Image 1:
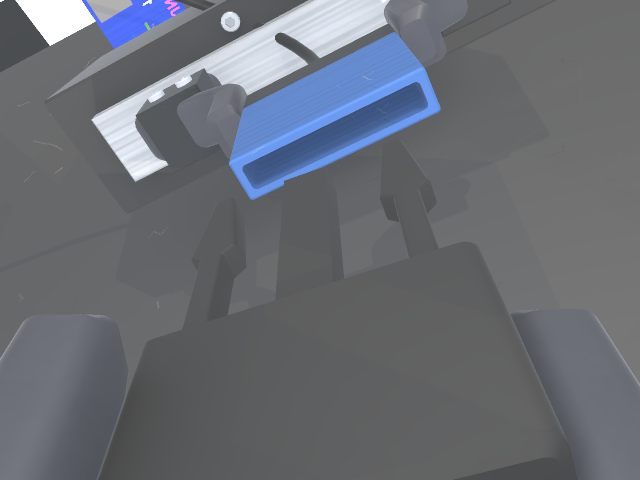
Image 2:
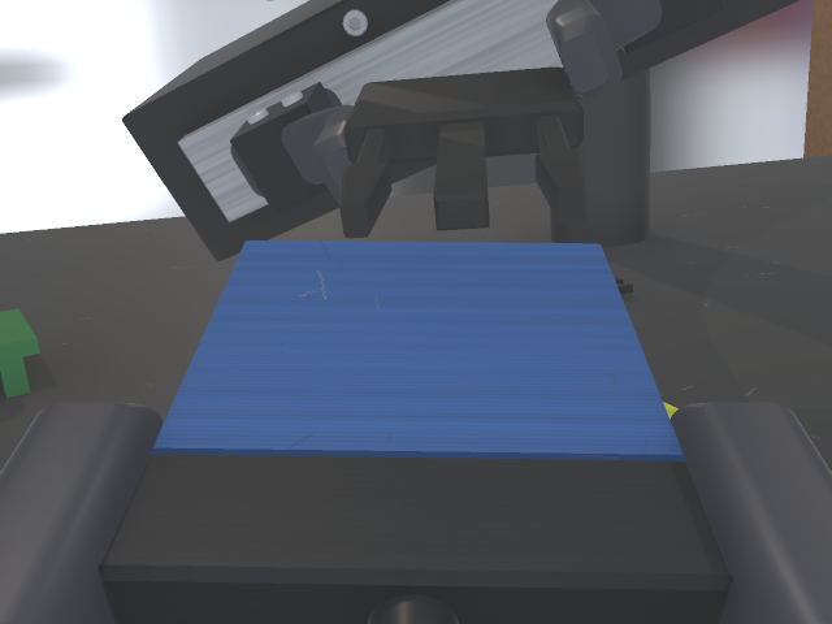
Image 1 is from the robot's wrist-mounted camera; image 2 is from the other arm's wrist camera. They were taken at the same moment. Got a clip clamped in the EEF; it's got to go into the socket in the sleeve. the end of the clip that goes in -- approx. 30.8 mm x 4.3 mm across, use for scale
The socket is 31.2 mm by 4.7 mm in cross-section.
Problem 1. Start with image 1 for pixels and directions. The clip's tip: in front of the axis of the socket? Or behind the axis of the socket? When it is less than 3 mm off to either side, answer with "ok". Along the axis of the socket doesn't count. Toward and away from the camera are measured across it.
ok
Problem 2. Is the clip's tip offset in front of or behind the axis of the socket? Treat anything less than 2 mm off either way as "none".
none
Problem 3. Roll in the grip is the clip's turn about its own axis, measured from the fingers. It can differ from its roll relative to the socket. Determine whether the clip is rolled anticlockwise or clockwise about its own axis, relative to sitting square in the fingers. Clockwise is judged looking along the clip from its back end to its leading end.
Anticlockwise
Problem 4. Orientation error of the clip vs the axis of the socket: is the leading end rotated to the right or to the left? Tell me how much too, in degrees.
Right, 1 degree
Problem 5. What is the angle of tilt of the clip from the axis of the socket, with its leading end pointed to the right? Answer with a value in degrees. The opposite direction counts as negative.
1
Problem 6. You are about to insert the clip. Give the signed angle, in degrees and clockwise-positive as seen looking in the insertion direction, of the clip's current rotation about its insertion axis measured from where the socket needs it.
+6°
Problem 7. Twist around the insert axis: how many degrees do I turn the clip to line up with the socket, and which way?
6°, counterclockwise
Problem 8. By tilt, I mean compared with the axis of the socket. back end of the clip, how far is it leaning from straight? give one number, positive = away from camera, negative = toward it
+3°
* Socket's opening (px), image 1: (333, 137)
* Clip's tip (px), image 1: (310, 184)
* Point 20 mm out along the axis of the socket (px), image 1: (341, 189)
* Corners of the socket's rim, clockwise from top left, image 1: (240, 167), (418, 80), (429, 107), (254, 190)
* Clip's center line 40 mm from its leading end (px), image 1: (312, 401)
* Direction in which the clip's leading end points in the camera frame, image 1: [-0.02, -0.53, 0.85]
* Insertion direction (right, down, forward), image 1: [-0.03, -0.49, 0.87]
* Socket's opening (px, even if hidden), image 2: (422, 275)
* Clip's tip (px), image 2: (461, 213)
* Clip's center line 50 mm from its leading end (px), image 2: (463, 97)
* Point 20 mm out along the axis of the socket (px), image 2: (424, 193)
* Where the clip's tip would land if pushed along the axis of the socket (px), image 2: (466, 275)
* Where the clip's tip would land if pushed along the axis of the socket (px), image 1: (308, 149)
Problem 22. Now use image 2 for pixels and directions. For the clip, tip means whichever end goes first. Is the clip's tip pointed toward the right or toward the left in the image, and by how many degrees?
Toward the left, 2°
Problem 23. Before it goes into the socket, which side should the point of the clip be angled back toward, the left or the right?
It should be angled back toward the right.
